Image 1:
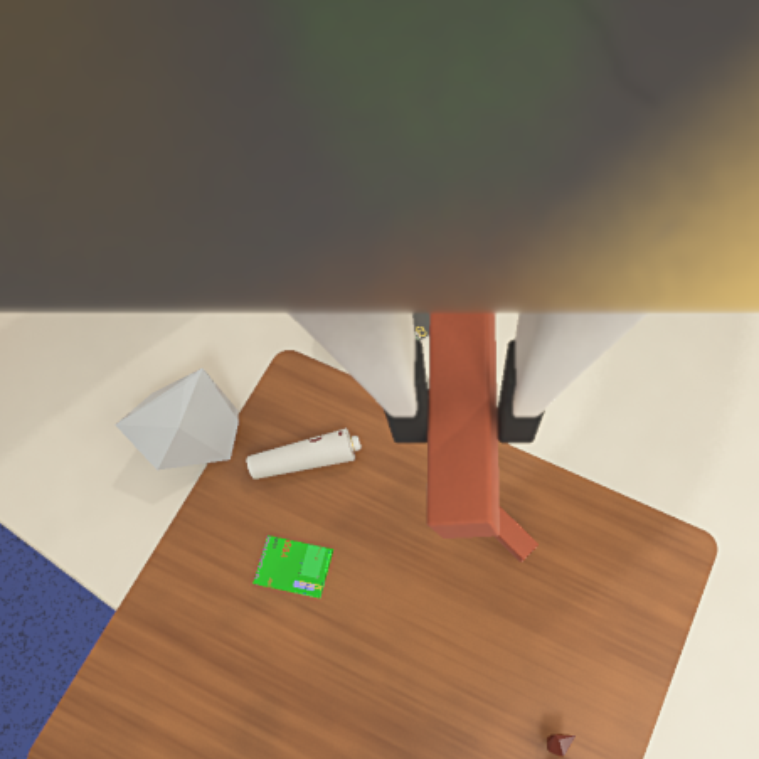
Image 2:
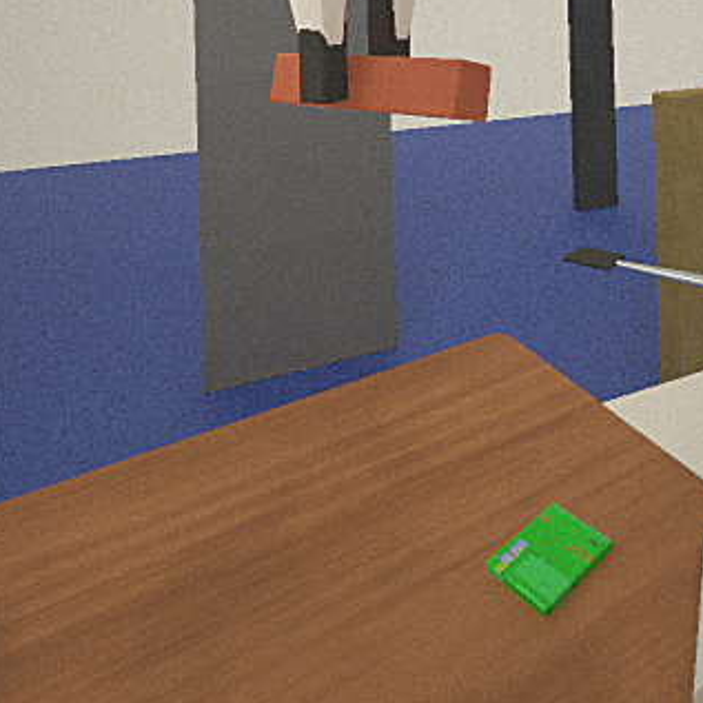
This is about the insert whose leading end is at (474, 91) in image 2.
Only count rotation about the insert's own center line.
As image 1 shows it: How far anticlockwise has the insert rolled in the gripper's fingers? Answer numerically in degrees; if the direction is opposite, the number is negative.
+12
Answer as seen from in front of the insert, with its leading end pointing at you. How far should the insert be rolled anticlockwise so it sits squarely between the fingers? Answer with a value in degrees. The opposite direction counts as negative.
+12
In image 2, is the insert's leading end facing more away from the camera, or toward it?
Toward
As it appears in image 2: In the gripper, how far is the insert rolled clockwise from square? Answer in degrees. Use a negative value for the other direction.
+12
